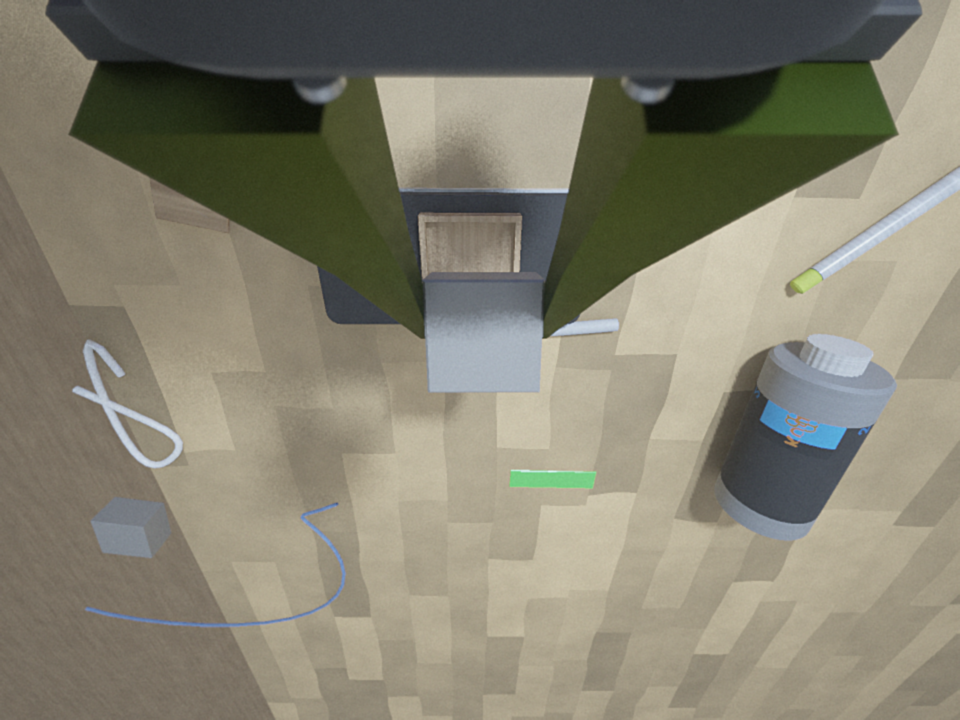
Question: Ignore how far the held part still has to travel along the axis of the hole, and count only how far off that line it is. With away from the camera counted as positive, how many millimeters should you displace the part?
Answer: -1.7 mm

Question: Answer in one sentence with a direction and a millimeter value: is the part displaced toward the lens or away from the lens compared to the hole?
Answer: It is displaced 1.7 mm away from the lens.

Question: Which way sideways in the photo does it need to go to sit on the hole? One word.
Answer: left

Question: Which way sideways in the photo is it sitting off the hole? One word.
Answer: right

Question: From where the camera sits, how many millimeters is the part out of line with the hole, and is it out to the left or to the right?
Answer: 6.3 mm, to the right

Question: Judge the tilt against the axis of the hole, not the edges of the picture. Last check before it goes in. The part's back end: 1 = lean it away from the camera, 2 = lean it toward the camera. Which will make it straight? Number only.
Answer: 1
